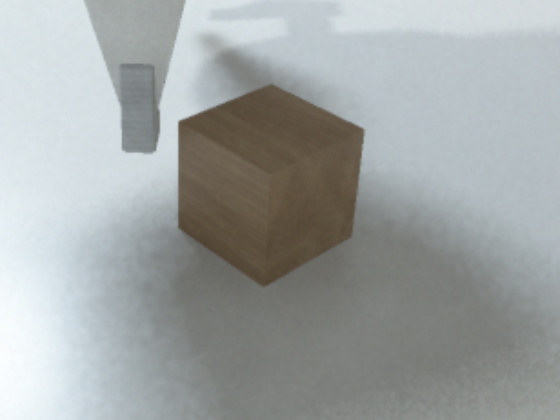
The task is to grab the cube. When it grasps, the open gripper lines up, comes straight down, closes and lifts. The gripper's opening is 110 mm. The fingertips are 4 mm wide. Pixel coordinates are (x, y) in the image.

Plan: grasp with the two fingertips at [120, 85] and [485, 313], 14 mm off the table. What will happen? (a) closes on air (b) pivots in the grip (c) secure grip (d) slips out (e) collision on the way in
c
